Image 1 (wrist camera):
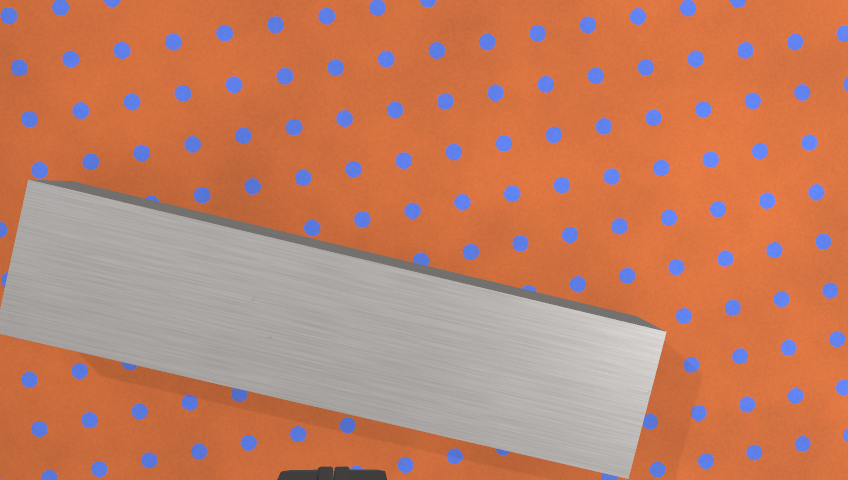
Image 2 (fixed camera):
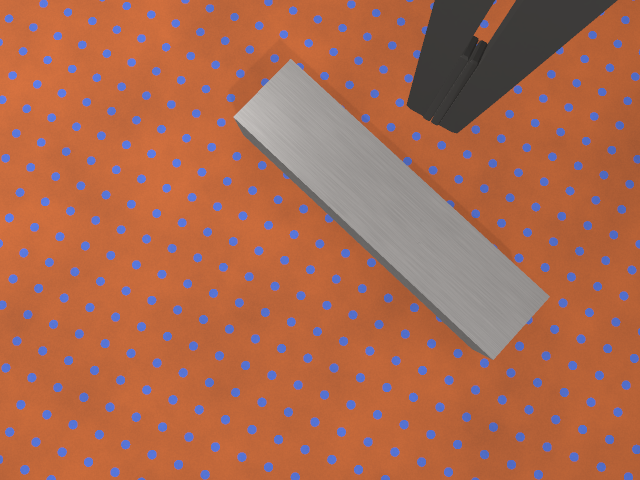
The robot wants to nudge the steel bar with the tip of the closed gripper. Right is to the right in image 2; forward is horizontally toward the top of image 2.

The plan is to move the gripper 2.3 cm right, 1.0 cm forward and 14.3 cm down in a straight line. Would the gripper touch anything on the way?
Yes
